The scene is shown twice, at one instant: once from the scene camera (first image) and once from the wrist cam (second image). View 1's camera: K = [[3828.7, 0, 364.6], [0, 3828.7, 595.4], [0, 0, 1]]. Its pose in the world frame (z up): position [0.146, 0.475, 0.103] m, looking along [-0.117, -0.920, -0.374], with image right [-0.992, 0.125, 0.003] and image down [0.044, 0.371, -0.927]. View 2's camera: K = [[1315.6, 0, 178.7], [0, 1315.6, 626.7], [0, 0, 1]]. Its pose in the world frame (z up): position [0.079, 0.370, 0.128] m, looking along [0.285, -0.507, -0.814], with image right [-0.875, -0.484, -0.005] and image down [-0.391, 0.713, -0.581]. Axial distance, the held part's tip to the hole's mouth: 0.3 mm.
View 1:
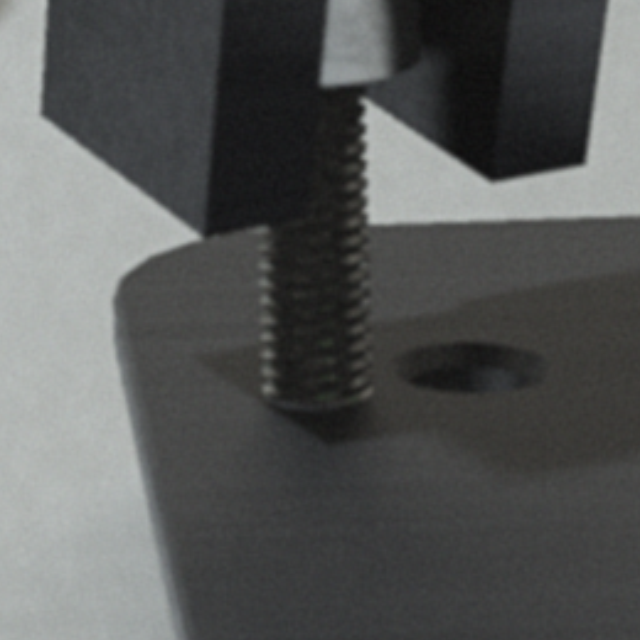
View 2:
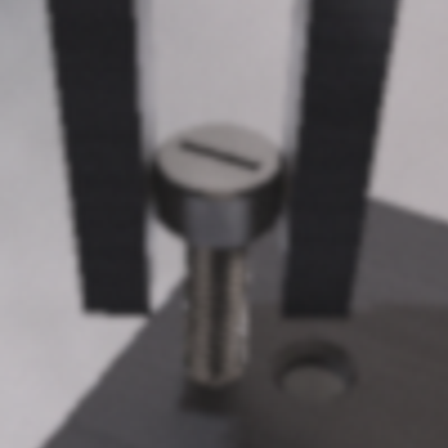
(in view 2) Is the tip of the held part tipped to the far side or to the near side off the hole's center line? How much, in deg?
near side, 3°

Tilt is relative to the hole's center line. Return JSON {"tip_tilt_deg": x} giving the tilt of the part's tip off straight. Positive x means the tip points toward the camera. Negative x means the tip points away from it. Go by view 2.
{"tip_tilt_deg": 3}
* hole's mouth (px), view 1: (470, 367)
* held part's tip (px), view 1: (318, 396)
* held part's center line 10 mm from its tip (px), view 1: (313, 212)
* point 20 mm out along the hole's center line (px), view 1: (475, 5)
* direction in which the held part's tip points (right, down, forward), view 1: [0.02, 0.94, 0.34]
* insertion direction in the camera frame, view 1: [0.00, 0.93, 0.37]
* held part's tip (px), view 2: (213, 365)
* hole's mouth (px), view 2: (314, 369)
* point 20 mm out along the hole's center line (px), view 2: (332, 198)
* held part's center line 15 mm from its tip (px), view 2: (217, 236)
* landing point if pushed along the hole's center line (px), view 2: (213, 367)
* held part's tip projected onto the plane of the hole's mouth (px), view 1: (318, 400)
